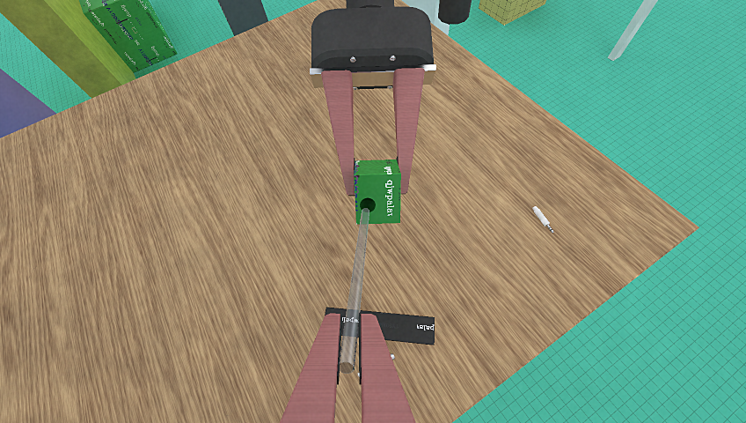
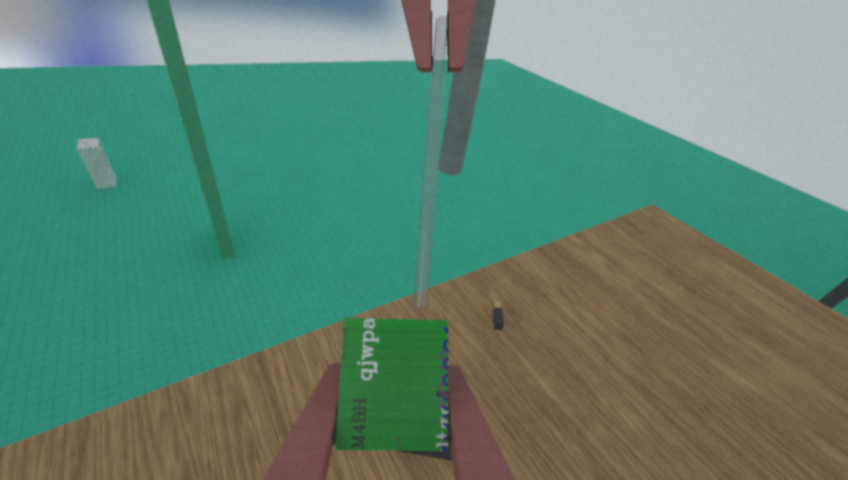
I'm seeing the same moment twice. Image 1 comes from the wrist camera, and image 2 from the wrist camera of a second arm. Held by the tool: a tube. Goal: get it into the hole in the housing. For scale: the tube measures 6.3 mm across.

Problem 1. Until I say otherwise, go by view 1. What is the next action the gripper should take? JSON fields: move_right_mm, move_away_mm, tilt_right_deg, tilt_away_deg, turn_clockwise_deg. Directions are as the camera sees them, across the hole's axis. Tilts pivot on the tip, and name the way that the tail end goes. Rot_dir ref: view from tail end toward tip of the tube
{"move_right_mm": 1.7, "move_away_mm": -2.9, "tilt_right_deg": 3, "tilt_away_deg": 0, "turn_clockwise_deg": 0}
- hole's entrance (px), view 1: (367, 205)
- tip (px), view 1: (365, 211)
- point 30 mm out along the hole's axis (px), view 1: (368, 221)
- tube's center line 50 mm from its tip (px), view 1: (361, 242)
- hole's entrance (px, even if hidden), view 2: (416, 320)
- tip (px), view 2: (420, 308)
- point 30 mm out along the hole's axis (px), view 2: (418, 249)
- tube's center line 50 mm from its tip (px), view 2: (428, 197)
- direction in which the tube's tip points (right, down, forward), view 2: [-0.08, 0.97, -0.22]
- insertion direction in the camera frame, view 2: [-0.02, 0.98, -0.22]
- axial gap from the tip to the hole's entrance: 5 mm
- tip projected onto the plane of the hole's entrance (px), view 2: (420, 320)
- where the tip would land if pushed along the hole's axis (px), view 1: (365, 208)
